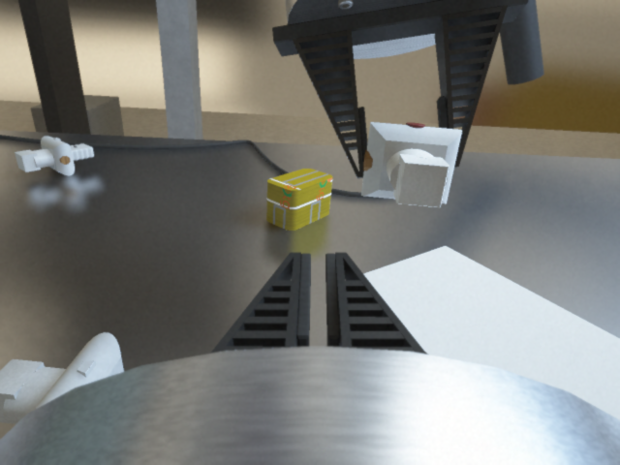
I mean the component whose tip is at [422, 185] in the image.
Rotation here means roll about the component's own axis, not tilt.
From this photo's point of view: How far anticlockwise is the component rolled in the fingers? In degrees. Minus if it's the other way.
-12

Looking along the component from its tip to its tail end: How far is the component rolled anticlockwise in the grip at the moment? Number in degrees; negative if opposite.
-12

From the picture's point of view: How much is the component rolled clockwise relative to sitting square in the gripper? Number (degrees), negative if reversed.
12
